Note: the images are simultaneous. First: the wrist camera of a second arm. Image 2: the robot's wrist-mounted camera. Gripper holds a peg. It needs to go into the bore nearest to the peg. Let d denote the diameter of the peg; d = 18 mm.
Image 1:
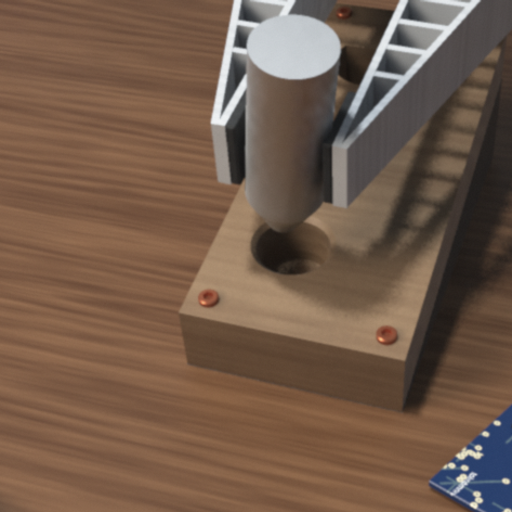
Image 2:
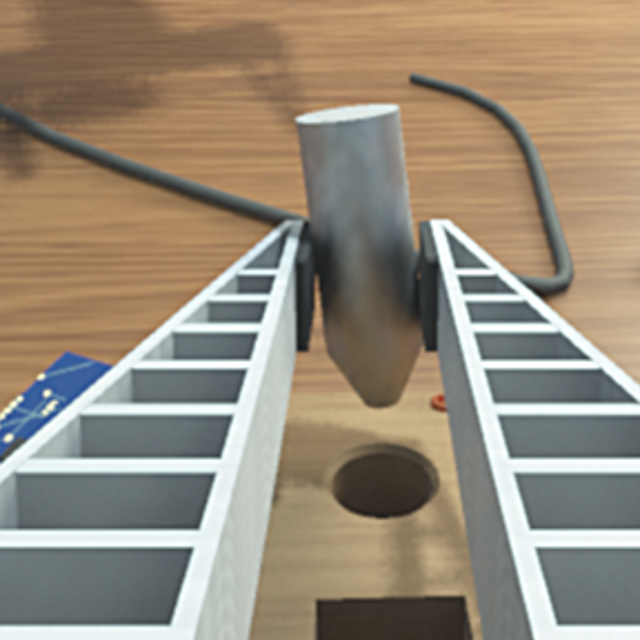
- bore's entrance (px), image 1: (293, 243)
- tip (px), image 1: (283, 221)
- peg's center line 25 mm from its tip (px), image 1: (287, 146)
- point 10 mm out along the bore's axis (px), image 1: (291, 213)
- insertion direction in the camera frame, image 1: [0.06, 0.66, 0.75]
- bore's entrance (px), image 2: (381, 478)
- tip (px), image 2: (382, 399)
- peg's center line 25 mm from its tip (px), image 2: (366, 266)
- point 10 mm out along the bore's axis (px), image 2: (382, 427)
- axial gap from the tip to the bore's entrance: 12 mm
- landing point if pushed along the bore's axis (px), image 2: (381, 460)
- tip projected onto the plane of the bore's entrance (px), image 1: (285, 258)
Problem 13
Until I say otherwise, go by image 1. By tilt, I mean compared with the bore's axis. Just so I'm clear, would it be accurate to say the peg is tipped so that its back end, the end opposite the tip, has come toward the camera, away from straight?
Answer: Yes
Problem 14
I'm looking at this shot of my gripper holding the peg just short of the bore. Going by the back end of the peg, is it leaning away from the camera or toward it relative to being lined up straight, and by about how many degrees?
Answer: Toward the camera, 6.9°
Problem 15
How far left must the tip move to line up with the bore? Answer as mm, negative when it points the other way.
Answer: -2
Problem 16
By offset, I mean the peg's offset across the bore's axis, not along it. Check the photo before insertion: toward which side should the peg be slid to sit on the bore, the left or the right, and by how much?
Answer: The right, 2 mm
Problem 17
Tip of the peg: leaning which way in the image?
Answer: Left
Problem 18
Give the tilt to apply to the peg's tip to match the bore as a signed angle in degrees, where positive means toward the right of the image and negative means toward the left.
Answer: +4.5°
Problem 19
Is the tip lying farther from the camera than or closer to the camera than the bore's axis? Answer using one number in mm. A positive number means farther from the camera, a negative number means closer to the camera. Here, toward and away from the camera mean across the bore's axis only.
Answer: -5
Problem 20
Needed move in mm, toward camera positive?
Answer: -5 mm
